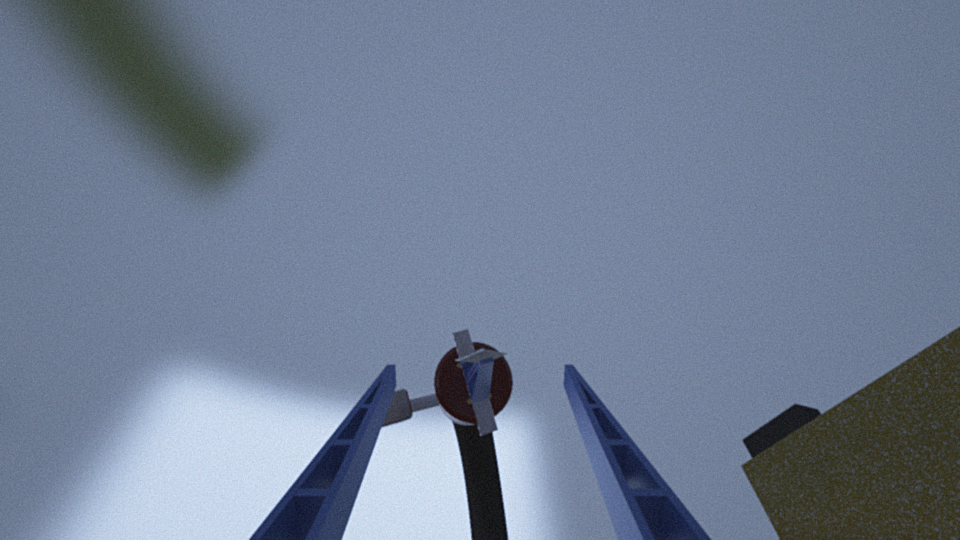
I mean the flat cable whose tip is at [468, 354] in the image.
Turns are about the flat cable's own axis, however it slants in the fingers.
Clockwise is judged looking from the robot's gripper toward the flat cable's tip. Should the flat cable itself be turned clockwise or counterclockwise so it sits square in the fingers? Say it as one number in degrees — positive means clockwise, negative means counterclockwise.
-2
